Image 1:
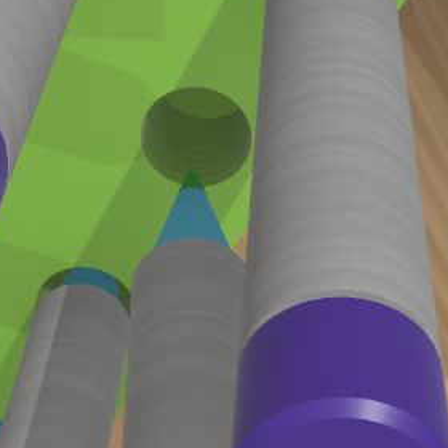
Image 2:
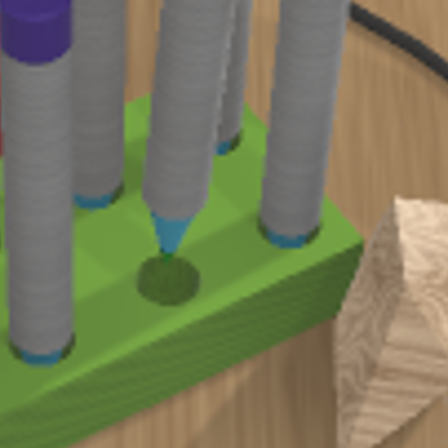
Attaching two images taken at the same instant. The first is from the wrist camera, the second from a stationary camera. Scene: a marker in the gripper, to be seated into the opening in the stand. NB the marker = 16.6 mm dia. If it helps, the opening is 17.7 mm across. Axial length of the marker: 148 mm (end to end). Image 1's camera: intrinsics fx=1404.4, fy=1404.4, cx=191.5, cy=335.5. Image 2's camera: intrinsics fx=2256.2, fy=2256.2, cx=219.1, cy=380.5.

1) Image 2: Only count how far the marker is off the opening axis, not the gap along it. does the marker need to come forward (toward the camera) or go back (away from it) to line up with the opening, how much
back, 1.5 mm

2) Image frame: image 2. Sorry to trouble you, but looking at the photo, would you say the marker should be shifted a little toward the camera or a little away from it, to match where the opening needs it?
away

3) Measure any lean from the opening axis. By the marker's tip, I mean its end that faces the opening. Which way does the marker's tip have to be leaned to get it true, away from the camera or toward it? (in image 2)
Toward

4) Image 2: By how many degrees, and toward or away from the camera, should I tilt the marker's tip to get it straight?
4 degrees, toward the camera.

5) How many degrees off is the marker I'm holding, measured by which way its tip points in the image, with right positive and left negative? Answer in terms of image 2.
-2°
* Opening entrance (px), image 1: (196, 138)
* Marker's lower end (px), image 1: (191, 175)
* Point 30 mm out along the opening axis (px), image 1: (181, 234)
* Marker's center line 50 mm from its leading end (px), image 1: (191, 383)
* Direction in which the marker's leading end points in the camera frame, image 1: [0.00, -0.61, 0.79]
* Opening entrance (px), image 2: (167, 280)
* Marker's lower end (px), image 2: (166, 261)
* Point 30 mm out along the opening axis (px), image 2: (171, 205)
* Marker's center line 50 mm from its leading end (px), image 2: (181, 142)
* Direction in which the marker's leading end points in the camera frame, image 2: [-0.09, 0.53, 0.84]
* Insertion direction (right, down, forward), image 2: [-0.05, 0.60, 0.80]
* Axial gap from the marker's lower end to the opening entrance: 9.5 mm
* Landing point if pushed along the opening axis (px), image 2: (165, 284)
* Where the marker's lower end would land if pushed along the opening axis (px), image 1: (196, 147)
